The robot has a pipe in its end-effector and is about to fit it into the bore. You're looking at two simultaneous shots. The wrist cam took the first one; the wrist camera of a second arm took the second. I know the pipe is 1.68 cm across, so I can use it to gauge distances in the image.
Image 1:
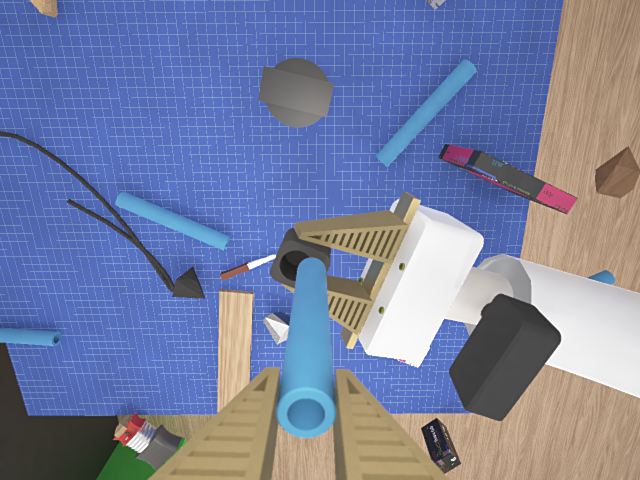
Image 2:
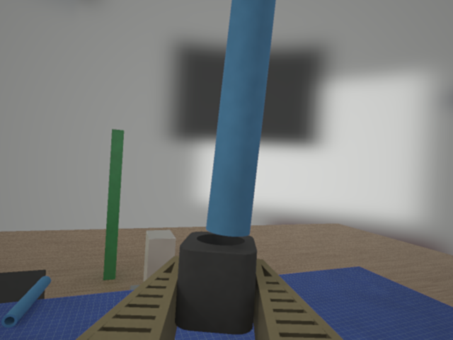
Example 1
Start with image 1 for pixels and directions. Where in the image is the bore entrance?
(296, 266)
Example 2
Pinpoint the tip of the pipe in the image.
(311, 271)
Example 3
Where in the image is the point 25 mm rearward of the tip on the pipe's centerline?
(311, 287)
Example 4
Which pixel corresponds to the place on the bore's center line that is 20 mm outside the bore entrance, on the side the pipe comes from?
(292, 279)
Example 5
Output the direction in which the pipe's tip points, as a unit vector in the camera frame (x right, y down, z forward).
[-0.01, -0.26, 0.97]
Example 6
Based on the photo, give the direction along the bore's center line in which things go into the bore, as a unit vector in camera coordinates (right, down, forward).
[0.03, -0.30, 0.95]
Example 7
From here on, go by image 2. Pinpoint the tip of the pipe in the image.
(227, 230)
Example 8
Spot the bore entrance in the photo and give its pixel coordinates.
(220, 239)
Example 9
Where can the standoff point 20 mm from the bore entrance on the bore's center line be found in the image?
(223, 190)
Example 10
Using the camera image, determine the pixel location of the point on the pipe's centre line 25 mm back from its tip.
(235, 164)
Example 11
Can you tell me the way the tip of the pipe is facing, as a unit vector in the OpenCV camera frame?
[-0.11, 0.99, -0.01]
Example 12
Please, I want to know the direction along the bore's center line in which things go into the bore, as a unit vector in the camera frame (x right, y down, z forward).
[-0.06, 1.00, -0.03]
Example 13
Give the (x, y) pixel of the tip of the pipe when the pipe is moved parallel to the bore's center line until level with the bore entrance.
(227, 245)
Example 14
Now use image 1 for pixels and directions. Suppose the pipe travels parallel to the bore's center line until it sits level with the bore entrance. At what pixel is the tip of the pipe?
(312, 267)
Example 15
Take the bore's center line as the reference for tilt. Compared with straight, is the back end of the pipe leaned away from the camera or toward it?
Toward the camera
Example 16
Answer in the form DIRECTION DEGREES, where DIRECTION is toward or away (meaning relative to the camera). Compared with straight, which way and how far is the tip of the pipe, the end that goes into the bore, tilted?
away 2.7
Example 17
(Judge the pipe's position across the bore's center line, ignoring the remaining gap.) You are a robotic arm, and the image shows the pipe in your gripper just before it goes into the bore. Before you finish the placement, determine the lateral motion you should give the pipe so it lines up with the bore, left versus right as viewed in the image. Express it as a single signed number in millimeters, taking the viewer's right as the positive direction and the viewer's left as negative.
-9.7 mm
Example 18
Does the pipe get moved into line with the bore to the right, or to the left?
left
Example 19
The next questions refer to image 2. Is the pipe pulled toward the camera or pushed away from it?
pulled
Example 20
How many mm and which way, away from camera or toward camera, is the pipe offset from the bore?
9.3 mm toward the camera.
